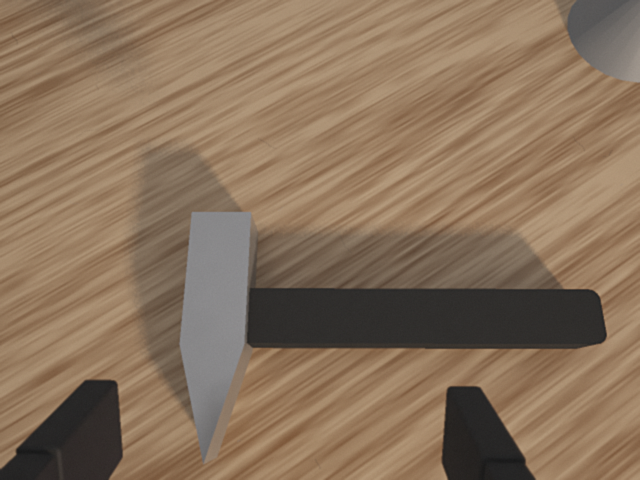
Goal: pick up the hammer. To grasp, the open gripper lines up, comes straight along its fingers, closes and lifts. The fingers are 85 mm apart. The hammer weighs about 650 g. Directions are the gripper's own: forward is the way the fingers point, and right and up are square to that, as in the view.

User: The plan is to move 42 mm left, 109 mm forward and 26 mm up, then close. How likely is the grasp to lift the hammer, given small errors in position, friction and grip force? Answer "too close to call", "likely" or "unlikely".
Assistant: too close to call
